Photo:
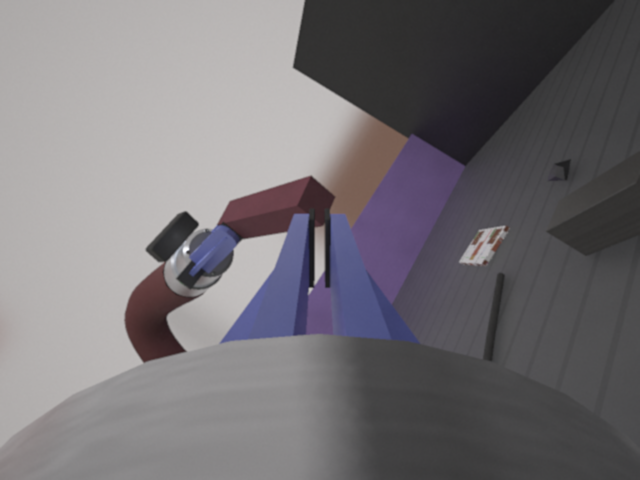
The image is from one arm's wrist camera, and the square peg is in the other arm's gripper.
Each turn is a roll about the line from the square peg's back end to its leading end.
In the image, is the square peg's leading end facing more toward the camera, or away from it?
toward
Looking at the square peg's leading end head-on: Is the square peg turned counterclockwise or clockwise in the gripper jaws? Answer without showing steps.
counterclockwise
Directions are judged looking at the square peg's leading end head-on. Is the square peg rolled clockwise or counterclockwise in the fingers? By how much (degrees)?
counterclockwise, 12°
